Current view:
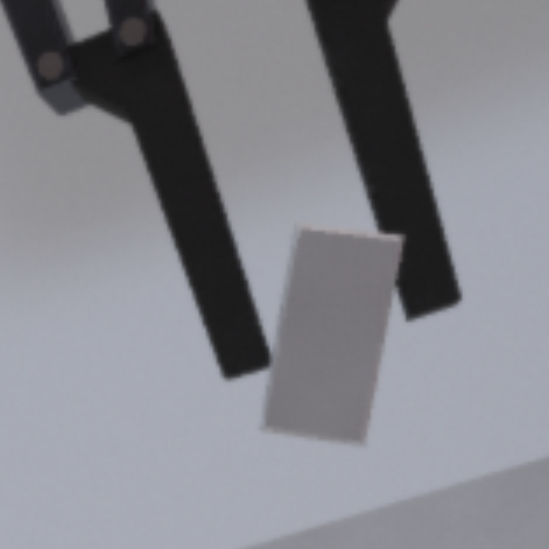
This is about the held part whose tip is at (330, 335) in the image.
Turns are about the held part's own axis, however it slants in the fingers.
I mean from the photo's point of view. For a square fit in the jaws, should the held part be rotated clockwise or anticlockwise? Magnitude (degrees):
27 deg anticlockwise

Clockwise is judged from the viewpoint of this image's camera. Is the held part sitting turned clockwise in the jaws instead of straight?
yes

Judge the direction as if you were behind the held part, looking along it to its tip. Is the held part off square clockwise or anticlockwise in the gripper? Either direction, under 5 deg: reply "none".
anticlockwise
